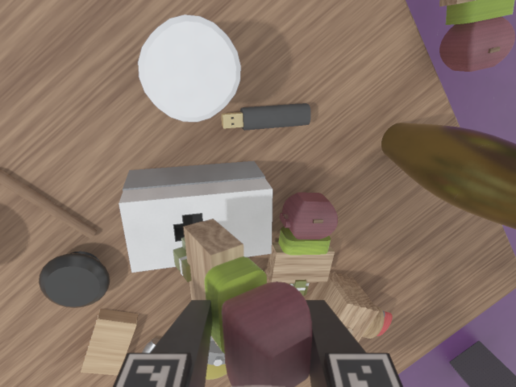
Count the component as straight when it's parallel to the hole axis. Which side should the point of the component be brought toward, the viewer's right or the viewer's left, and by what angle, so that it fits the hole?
The viewer's right, 20°

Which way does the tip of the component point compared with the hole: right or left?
Left

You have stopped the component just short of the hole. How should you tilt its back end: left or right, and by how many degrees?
Left, 20°

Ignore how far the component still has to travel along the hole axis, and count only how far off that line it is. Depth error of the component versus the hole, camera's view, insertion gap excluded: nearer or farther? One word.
farther

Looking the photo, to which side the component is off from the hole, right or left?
Left

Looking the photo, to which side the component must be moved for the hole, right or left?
Right
